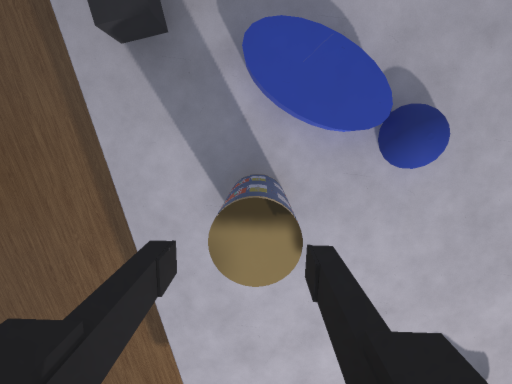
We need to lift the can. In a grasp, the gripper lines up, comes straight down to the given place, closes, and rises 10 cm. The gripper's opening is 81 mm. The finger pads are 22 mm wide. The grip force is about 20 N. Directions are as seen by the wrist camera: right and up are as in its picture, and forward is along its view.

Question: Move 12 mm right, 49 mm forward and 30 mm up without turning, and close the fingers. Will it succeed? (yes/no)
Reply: yes

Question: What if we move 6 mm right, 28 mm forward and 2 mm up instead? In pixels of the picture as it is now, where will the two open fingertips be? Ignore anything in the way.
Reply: (196, 243) and (305, 247)

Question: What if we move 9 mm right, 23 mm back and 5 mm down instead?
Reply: (180, 276) and (330, 281)
